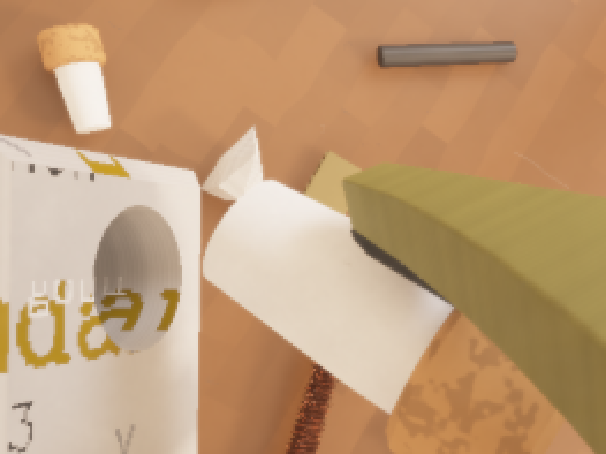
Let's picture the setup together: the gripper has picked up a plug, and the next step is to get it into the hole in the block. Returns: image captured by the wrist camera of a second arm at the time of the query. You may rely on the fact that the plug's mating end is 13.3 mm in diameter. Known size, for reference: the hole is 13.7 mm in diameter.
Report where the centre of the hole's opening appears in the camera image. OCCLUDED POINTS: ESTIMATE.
(140, 278)
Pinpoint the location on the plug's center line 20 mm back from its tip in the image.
(430, 346)
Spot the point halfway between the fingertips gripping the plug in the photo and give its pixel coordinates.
(394, 339)
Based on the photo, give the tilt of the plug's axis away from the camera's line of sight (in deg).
68.4
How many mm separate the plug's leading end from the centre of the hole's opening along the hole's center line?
11.0 mm
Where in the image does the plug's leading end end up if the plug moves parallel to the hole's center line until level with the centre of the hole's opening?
(130, 230)
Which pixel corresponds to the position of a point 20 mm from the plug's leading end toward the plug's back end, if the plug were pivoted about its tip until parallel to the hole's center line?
(459, 231)
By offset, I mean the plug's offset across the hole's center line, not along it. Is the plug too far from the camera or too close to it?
Too close to the camera, by 1.6 mm.
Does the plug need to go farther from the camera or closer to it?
Farther from the camera, by 1.6 mm.
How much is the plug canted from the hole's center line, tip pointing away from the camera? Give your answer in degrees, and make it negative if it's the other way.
-3.2
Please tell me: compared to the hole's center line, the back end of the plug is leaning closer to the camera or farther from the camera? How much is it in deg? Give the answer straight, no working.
3.2 degrees farther
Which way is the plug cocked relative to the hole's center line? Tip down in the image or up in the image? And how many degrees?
30.6 degrees up
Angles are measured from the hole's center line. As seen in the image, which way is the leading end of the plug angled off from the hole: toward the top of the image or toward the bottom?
top
